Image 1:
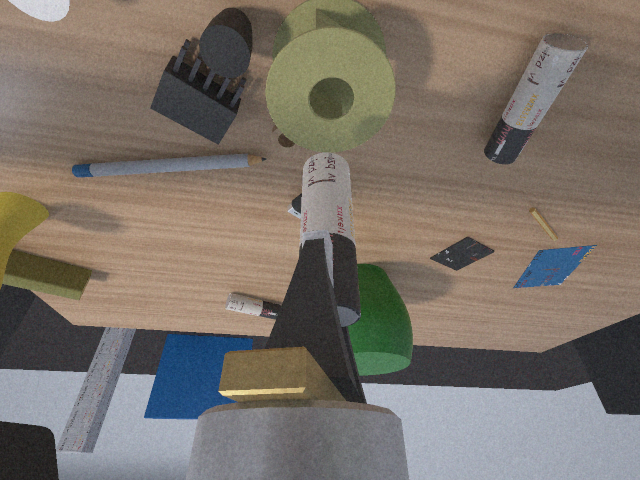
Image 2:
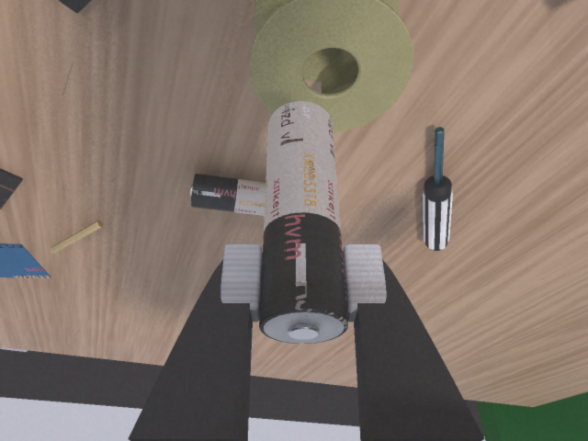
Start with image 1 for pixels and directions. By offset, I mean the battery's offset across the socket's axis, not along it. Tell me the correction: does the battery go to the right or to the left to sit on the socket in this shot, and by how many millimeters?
To the right, 3.6 millimeters

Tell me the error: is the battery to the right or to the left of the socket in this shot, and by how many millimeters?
To the left, 3.6 millimeters

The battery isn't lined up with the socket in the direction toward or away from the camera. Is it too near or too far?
Too far

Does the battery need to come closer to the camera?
Yes.
